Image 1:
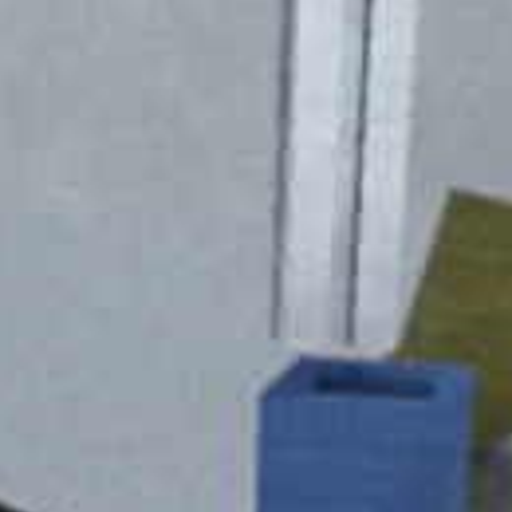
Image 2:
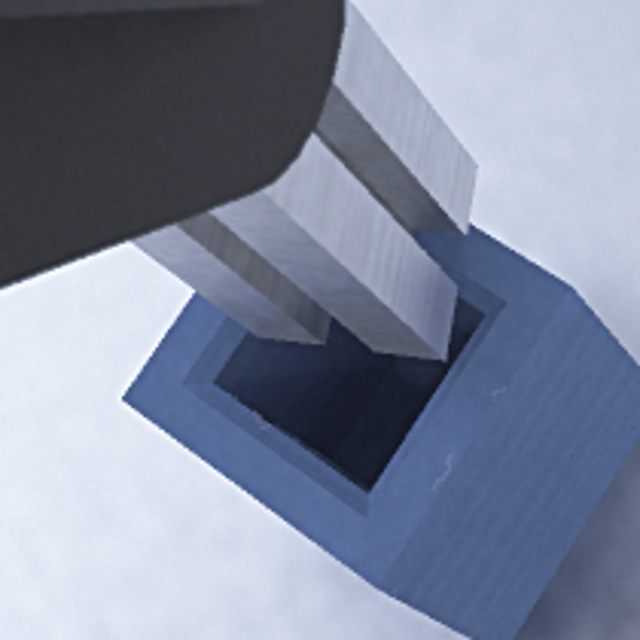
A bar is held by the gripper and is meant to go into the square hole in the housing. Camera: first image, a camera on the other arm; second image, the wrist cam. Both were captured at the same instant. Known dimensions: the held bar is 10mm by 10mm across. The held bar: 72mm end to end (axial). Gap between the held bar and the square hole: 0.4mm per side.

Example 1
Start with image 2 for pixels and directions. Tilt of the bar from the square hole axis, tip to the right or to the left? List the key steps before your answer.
Tip at (367,251)
10 mm back along its center line: (308,193)
If it were straight, that would be at (301,188)
The difference has a component of 7.6 px to the right
At about 20.18 px/mm, that's 7.6 / 20.18 = 0.4 mm
Its back end leans asin(0.4 / 10) = 2° that way, so its tip points to the left
=> left
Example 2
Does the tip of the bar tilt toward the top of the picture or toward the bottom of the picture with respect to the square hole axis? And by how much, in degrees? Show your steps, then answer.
Tip at (367,251)
10 mm back along its center line: (308,193)
If it were straight, that would be at (301,188)
The difference has a component of 5.1 px toward the bottom of the picture
At about 20.35 px/mm, that's 5.1 / 20.35 = 0.3 mm
Its back end leans asin(0.3 / 10) = 2° that way, so its tip points toward the top of the picture
=> up, 2 degrees
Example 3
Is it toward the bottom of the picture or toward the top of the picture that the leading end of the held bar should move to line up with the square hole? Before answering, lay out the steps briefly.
Tip at (367,251), square hole at (341,344)
Gap along the axis ≈ 3.5 mm
Pushed straight in, it lands at (388,270)
Its miss has a component of 68.8 px toward the top of the picture
Scale that way ≈ 18.89 px/mm
Offset = 68.8 / 18.89 = 3.6 mm
=> down
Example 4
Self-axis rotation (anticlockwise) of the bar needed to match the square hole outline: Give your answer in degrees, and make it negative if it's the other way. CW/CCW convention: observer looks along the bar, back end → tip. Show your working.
Across its tip, its midline runs from (350,348) to (385,156)
Matched to the square hole, that would run from (312,334) to (422,169)
So it's rolled about 25° anticlockwise
=> -25
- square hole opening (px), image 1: (371,380)
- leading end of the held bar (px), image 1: (326,340)
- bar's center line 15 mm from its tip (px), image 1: (335,173)
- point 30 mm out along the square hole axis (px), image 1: (391,37)
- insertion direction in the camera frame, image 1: [0.00, 0.93, 0.38]
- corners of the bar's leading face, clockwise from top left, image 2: (294,148), (478,165), (445,360), (257,336)
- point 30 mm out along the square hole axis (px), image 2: (100,152)
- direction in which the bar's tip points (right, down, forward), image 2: [0.28, 0.43, 0.86]
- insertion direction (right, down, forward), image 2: [0.31, 0.44, 0.84]
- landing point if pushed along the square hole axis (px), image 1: (324,376)
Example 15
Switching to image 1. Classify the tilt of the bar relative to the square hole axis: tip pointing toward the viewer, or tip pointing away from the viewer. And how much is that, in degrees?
toward, 3 degrees
